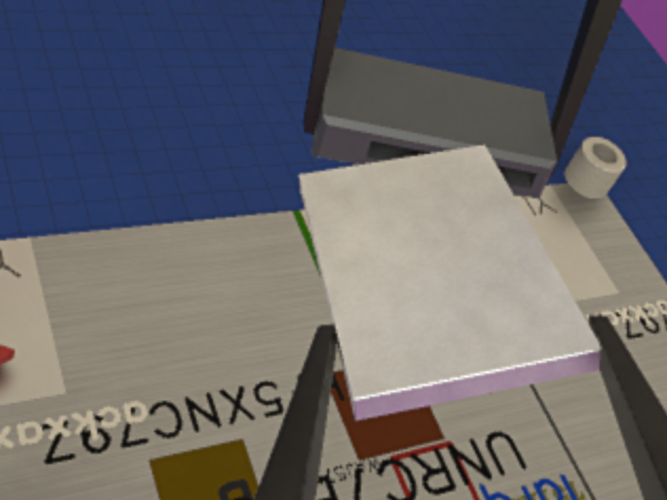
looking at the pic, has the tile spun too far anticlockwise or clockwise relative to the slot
anticlockwise
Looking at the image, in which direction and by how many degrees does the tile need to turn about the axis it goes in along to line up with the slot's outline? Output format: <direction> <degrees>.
clockwise 17
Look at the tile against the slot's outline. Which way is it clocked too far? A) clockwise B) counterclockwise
B
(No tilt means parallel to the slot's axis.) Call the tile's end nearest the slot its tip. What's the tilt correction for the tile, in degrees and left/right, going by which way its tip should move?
12° right
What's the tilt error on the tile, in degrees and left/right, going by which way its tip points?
12° left
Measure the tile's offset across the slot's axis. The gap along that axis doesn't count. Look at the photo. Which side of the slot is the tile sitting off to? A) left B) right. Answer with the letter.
A
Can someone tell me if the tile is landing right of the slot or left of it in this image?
It's landing left of it.
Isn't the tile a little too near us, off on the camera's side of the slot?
Yes
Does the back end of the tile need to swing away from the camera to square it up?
Yes
